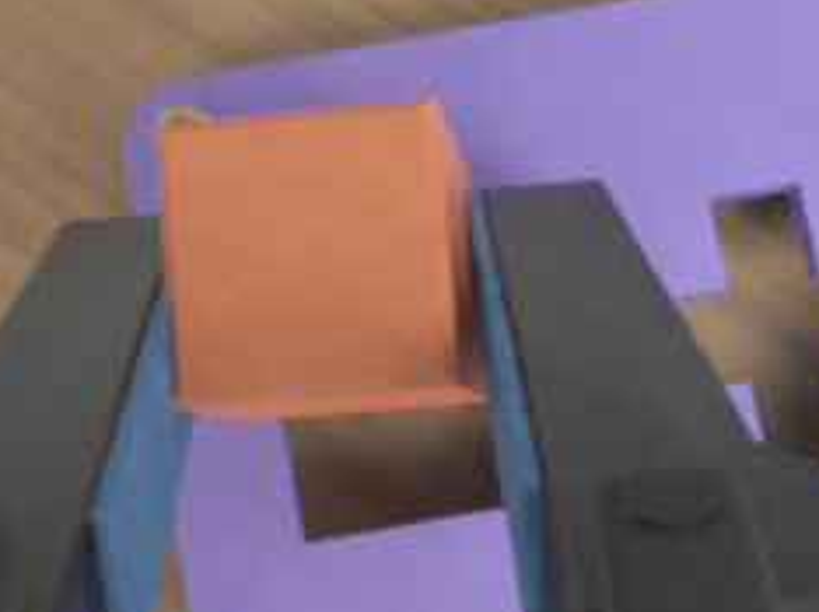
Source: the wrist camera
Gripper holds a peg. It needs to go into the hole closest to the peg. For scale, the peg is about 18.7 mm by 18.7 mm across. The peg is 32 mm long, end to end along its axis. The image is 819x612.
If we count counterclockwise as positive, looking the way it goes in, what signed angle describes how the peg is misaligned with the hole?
-6°
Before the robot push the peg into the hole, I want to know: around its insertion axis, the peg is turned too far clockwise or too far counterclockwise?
Too far clockwise
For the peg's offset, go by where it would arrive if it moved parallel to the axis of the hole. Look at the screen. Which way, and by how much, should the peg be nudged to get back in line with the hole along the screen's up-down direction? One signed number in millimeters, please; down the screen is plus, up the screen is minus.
+8 mm
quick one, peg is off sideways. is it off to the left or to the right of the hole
to the left
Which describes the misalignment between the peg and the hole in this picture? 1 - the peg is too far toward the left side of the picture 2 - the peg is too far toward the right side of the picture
1
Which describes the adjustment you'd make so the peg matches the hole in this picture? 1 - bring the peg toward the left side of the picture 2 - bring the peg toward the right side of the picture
2
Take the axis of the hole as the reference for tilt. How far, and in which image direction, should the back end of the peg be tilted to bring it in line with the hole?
6° to the right
